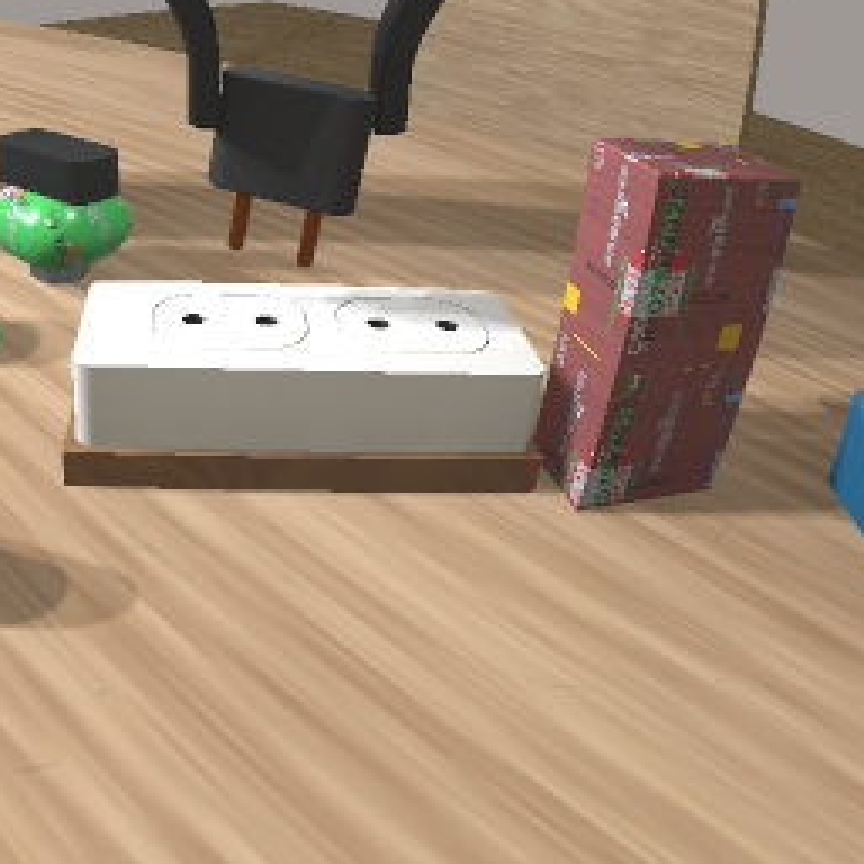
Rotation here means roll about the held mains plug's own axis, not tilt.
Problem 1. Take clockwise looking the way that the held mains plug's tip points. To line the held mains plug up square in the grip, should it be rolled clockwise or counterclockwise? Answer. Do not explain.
counterclockwise

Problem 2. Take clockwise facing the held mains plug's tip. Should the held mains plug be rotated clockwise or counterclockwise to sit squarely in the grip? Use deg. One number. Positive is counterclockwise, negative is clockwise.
-16
